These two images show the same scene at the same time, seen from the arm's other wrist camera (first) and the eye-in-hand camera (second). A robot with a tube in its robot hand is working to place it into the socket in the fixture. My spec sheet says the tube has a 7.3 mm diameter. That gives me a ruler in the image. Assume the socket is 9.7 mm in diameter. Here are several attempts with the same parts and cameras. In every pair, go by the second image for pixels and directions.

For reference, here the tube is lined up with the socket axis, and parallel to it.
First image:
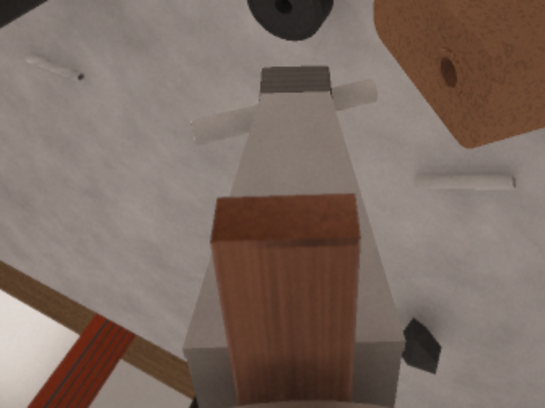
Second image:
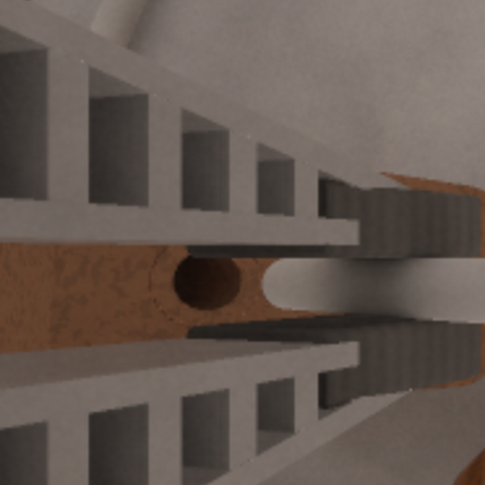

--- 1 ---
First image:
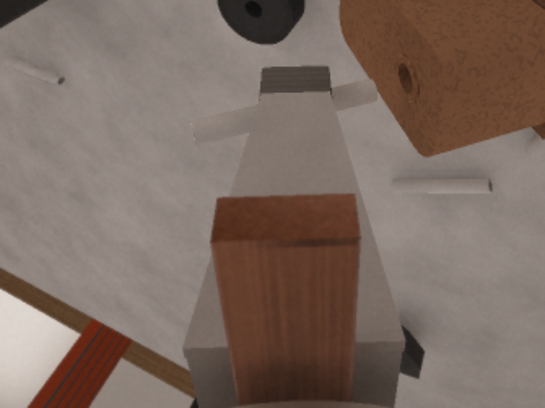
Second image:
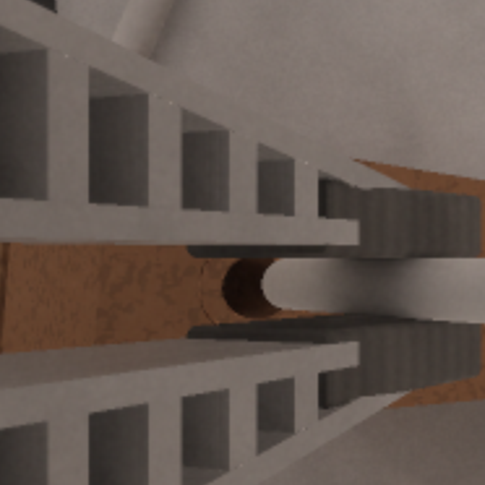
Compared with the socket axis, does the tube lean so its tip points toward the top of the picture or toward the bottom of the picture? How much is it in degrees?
0 degrees

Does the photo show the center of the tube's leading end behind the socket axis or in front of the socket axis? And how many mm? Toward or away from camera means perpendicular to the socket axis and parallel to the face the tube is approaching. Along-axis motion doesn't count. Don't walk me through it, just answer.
in front, 0.9 mm

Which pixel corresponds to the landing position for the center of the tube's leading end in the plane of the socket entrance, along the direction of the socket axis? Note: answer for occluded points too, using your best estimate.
x=253, y=282

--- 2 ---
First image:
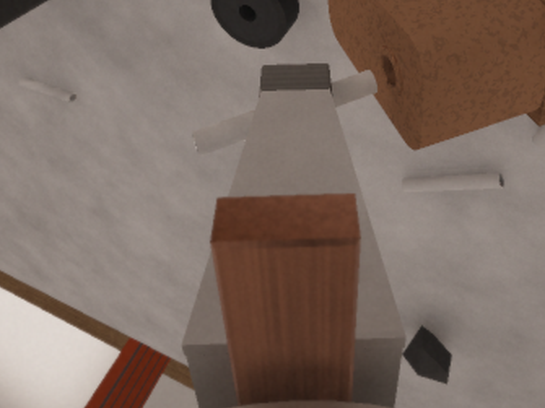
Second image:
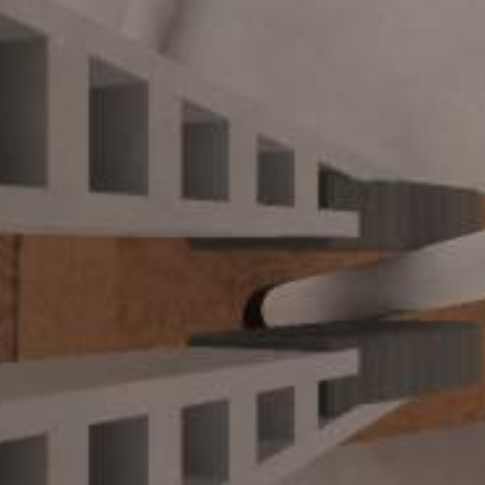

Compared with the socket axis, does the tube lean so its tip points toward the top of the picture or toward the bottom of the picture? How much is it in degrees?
down, 4 degrees

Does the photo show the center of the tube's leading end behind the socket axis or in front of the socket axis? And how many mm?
in front, 1.3 mm

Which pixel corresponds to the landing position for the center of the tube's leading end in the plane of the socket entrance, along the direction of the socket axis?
x=270, y=311

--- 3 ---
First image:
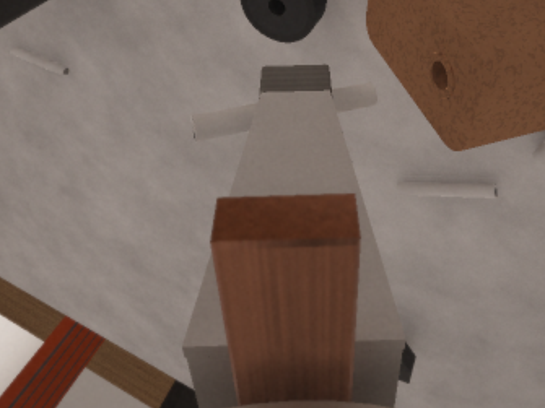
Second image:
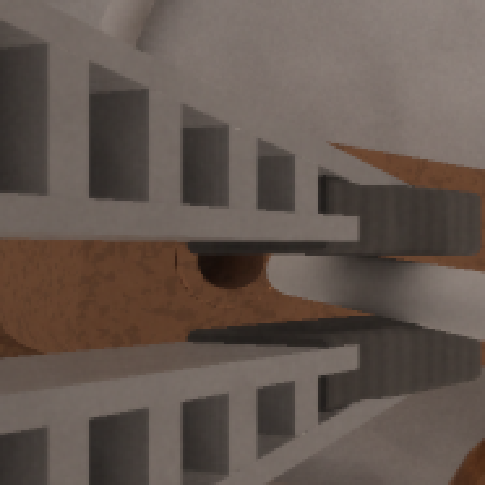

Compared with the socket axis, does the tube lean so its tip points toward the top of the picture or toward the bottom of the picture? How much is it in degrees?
up, 2 degrees

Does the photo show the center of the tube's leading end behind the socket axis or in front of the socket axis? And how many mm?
in front, 2.3 mm

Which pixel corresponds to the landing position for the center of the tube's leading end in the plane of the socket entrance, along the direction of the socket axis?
x=217, y=259
